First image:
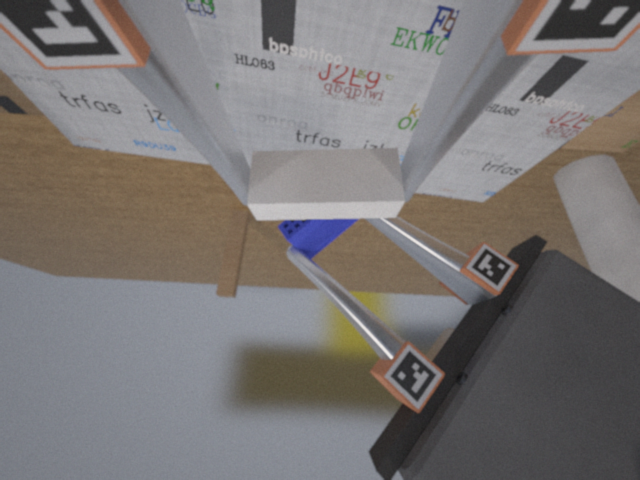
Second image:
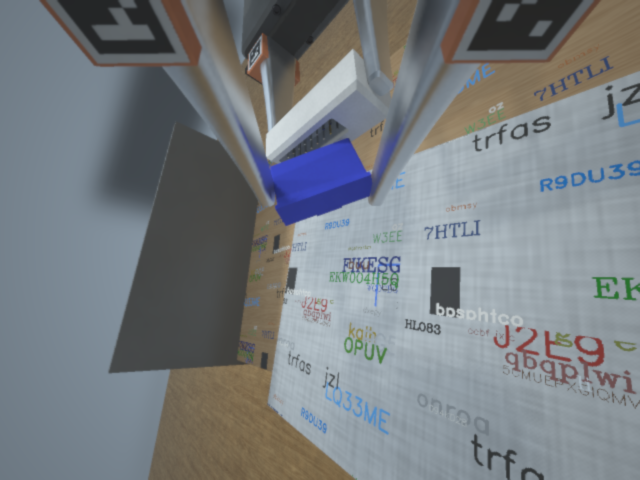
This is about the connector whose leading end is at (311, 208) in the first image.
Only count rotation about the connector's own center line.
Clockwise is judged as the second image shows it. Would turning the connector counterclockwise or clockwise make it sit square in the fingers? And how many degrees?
14° clockwise
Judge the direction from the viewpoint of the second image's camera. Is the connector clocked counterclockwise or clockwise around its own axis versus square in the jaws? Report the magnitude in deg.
14° counterclockwise
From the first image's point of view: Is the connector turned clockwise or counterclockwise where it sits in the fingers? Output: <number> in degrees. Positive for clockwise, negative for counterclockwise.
14
